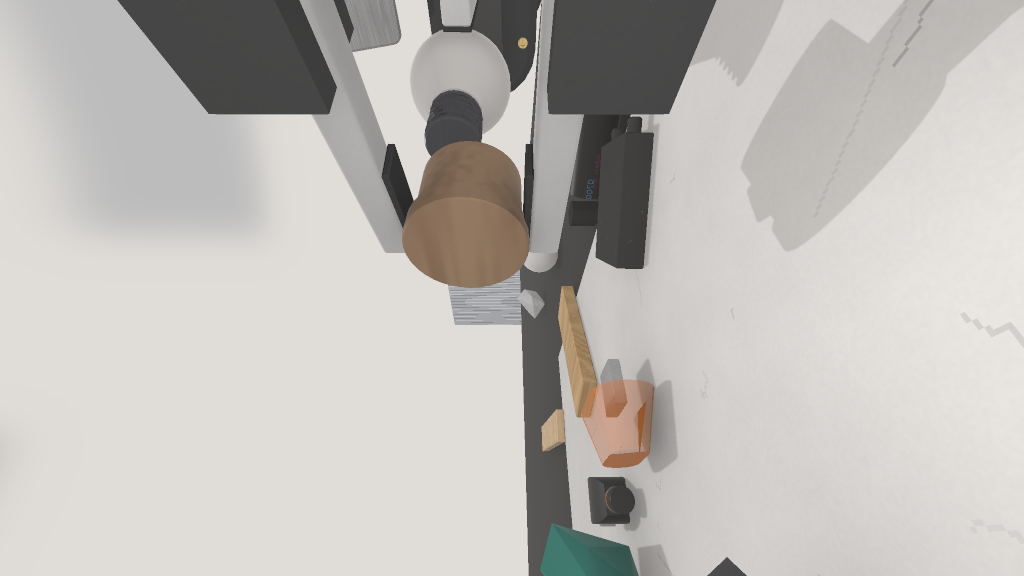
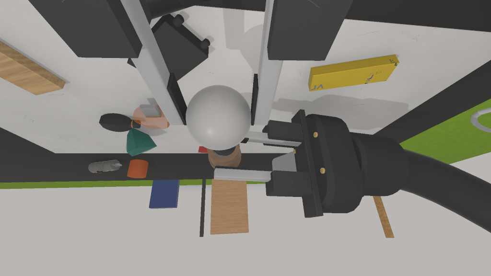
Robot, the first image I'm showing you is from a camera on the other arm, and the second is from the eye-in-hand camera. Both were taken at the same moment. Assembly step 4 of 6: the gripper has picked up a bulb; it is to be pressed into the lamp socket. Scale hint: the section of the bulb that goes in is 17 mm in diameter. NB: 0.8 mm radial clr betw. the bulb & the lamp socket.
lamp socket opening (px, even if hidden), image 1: [472, 185]
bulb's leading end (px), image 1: [452, 144]
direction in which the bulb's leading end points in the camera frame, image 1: [0.02, 0.77, -0.64]
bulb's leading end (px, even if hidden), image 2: [224, 145]
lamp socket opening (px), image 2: [223, 146]
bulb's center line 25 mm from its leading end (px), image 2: [221, 129]
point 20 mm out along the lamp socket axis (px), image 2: [221, 135]
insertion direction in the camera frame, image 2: [-0.03, 0.44, 0.90]
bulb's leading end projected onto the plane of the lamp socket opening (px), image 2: [225, 154]
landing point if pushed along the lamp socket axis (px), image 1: [446, 178]

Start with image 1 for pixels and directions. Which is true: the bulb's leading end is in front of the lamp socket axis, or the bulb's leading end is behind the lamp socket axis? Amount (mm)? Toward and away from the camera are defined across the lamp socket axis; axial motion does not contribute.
1 mm in front

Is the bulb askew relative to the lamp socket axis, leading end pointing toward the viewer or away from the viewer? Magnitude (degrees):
1 degree toward

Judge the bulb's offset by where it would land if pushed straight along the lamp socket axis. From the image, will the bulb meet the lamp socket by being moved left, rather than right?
No

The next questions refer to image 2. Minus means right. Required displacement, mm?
1 mm
